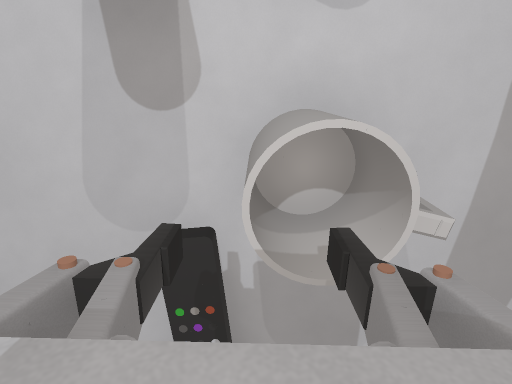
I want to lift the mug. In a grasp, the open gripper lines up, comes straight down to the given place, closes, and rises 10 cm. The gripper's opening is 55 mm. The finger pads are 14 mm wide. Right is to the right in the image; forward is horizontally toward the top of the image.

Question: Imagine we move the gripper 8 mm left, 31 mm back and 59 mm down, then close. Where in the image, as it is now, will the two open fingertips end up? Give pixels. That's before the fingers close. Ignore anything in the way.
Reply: (196, 242) and (289, 244)

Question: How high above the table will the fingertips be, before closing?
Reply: 54 mm

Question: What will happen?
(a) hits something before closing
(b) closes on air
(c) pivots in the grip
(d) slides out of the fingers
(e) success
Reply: a
